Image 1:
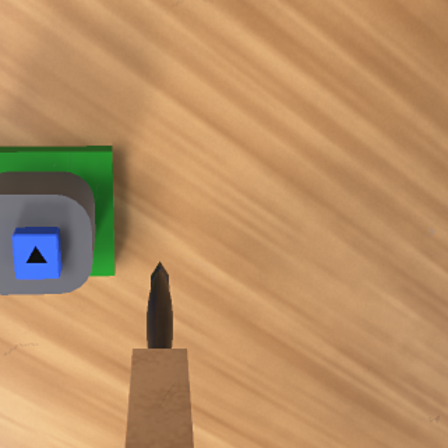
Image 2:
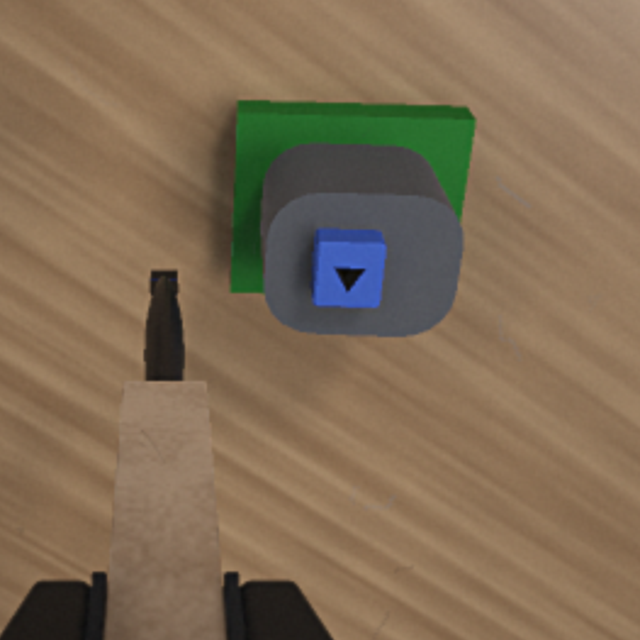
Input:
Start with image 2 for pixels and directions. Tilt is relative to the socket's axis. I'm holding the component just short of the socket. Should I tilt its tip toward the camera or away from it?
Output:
Toward the camera.
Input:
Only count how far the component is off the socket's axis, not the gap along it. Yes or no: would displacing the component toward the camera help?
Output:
No
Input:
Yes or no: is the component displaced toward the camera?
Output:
Yes
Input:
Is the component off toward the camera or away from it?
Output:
toward
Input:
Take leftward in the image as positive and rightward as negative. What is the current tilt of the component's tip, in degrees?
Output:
4°
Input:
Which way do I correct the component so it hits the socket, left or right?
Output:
right
